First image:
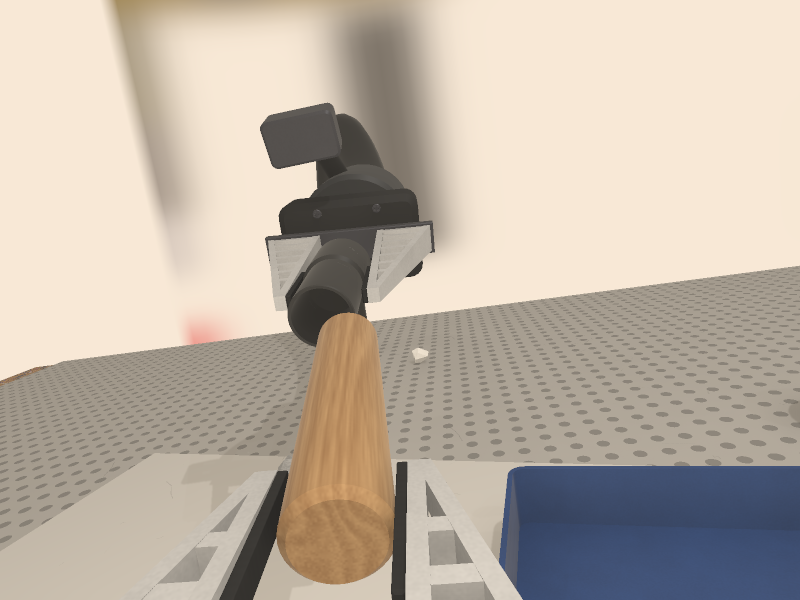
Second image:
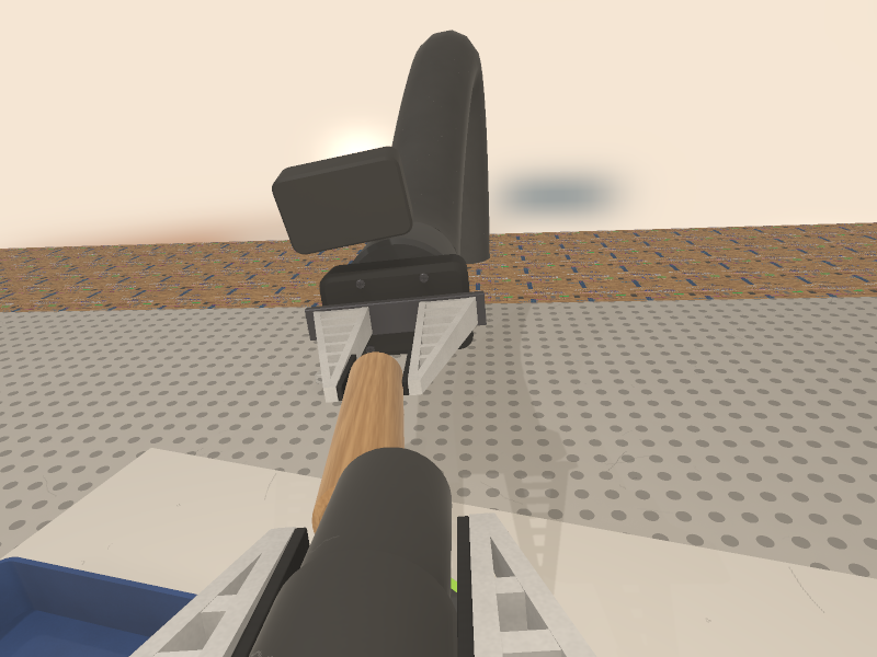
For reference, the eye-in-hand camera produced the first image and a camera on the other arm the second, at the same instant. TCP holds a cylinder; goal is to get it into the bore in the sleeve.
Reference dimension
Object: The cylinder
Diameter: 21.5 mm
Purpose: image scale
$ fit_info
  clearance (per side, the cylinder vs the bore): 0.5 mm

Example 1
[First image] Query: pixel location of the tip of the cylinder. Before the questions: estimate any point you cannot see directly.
[348, 339]
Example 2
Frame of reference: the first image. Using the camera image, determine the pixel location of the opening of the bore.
[321, 317]
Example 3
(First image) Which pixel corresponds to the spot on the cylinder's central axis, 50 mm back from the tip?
[344, 405]
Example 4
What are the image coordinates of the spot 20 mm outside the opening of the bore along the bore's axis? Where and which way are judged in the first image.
[311, 340]
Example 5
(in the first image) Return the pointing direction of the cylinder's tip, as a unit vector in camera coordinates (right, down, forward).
[-0.08, -0.28, 0.96]
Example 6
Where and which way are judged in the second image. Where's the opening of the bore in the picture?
[393, 500]
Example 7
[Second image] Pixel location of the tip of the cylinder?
[358, 525]
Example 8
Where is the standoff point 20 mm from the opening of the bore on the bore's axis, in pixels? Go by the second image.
[402, 458]
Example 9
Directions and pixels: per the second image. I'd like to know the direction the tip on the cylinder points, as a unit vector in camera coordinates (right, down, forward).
[0.07, 0.26, -0.96]
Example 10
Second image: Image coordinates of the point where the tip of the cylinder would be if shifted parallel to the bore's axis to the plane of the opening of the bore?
[355, 536]
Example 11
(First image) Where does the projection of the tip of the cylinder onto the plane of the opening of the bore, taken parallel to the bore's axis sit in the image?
[349, 334]
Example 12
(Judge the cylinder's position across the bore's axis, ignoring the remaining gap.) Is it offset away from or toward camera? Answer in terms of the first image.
Away
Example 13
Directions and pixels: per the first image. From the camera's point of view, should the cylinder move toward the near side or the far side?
Toward the near side.
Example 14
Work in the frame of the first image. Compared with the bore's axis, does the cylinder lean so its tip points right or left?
left
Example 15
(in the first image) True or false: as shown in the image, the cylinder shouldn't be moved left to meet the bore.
False
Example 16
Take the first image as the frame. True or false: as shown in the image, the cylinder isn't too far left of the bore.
True
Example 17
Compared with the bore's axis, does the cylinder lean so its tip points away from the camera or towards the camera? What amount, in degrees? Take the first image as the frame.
away, 5°
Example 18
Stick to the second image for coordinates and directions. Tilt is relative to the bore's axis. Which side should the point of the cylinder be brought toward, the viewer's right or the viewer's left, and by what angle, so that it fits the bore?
The viewer's left, 6°
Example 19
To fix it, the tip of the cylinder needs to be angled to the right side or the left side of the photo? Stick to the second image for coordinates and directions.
It needs to be angled to the left side.
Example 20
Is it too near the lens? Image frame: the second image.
No
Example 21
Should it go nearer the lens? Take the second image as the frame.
Yes
